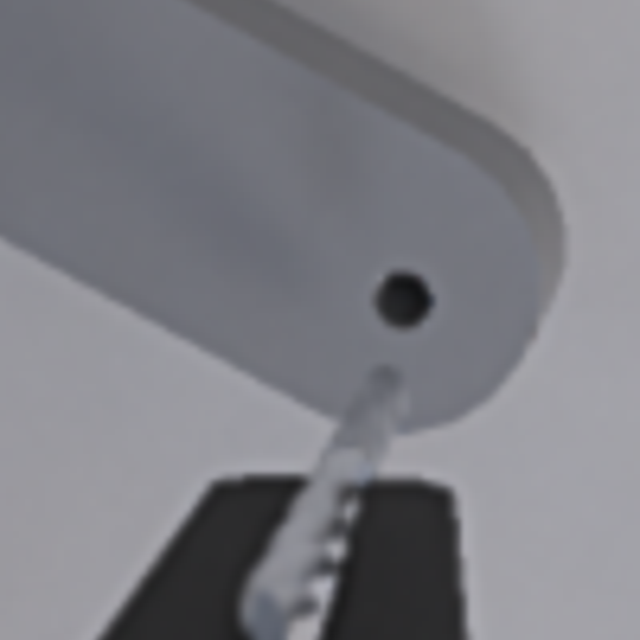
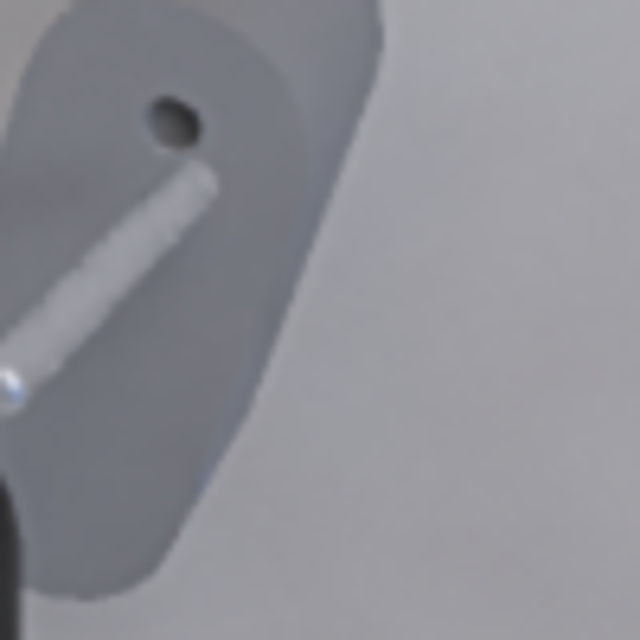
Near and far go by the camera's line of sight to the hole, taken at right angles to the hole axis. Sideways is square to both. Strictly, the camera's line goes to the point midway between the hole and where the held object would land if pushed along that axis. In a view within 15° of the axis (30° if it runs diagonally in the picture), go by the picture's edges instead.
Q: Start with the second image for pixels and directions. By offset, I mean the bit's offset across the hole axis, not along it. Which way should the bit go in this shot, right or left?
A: It should go left.
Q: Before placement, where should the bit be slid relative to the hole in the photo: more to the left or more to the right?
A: It should be slid more to the left.
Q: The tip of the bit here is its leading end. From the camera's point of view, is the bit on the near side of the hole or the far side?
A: The near side.
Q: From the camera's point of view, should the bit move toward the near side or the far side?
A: Toward the far side.
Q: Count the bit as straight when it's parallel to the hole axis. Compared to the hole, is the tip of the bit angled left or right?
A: Right.
